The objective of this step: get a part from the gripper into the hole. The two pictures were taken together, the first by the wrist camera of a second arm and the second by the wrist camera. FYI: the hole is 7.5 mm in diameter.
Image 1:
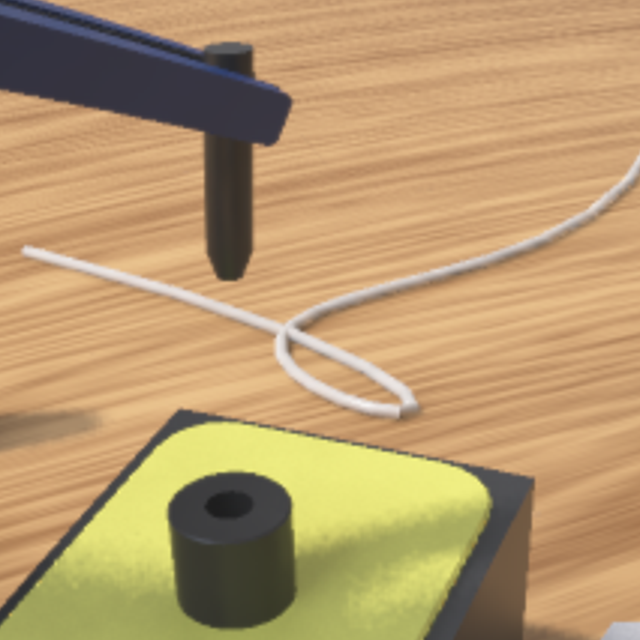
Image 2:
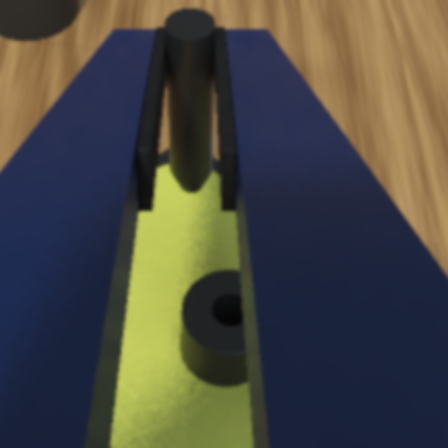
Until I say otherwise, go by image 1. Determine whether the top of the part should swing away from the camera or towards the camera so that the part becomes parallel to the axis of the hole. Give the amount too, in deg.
towards, 3°
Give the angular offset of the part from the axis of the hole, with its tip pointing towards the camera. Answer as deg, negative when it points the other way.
3
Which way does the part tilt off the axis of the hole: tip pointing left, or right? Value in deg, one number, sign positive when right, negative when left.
-2
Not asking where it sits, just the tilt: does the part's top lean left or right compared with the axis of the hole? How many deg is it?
right, 2°
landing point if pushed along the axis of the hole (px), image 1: (241, 467)
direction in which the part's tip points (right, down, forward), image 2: [0.00, 0.78, 0.63]
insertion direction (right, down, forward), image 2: [-0.04, 0.74, 0.67]
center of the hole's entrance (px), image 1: (229, 505)
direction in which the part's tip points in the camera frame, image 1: [-0.07, 0.81, 0.59]
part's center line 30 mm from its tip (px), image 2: (190, 46)
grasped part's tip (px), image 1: (230, 276)
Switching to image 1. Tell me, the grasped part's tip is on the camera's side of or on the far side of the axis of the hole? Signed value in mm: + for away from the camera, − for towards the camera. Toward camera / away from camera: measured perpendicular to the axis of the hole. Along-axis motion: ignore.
10.0
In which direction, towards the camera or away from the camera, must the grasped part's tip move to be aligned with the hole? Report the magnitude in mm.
towards, 10.0 mm
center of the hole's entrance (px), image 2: (230, 309)
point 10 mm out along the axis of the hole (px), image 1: (225, 449)
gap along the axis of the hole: 33.6 mm
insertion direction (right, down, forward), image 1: [-0.05, 0.77, 0.63]
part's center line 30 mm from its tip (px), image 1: (228, 77)
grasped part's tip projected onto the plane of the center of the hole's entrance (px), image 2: (186, 284)
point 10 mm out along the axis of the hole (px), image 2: (234, 284)
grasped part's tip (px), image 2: (191, 183)
